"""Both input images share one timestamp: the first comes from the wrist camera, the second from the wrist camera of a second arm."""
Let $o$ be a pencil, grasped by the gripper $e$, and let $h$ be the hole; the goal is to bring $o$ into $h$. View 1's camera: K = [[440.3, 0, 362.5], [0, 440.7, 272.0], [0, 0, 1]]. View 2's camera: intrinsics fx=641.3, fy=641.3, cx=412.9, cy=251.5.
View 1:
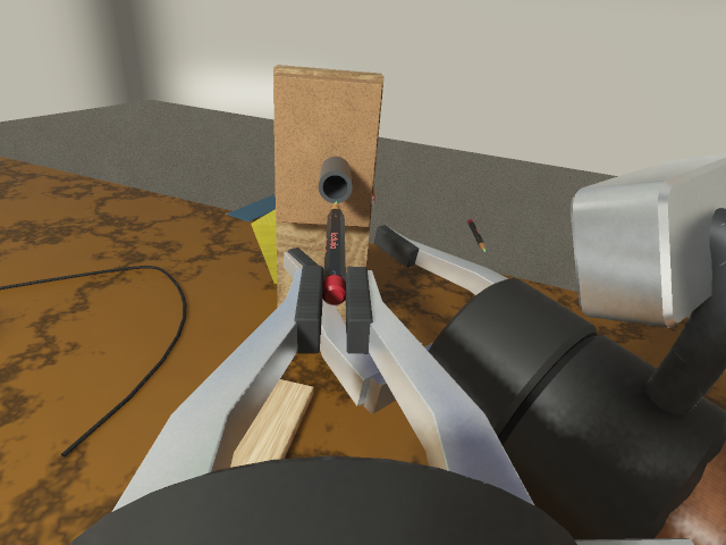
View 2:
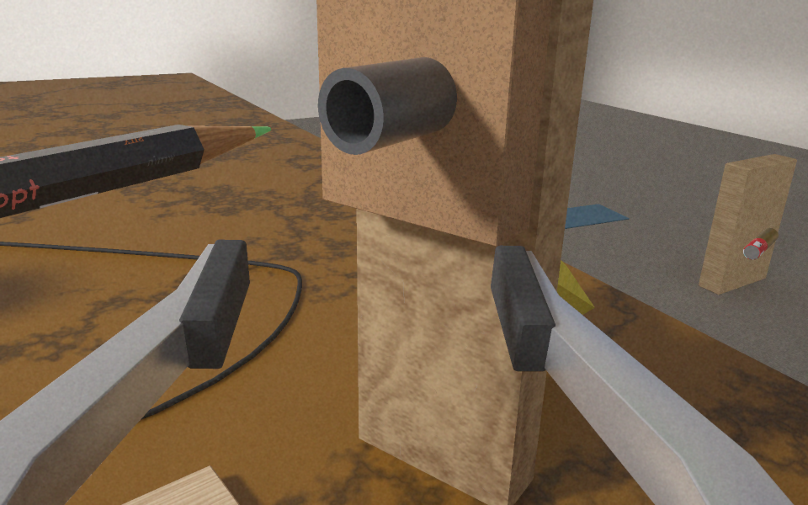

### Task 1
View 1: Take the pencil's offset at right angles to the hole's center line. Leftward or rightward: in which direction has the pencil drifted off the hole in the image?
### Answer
Rightward
